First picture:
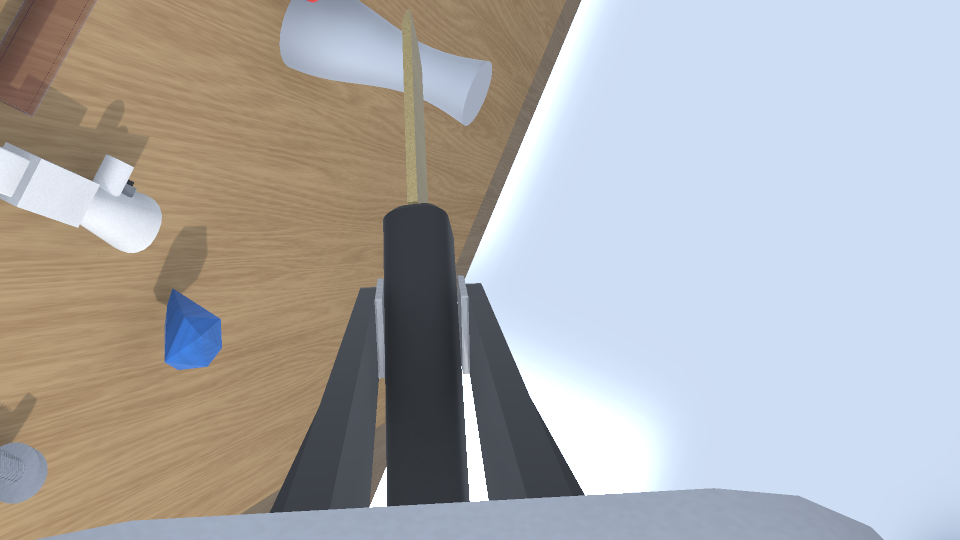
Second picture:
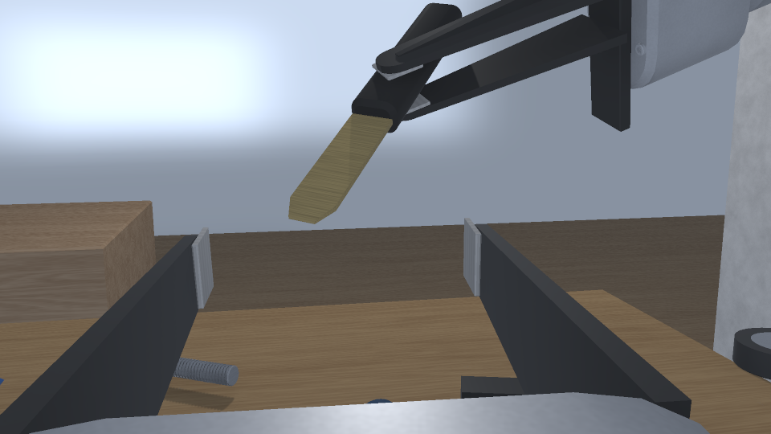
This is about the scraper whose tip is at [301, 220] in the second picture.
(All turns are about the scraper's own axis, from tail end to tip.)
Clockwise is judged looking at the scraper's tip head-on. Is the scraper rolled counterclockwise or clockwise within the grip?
clockwise

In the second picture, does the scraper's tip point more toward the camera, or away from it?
toward
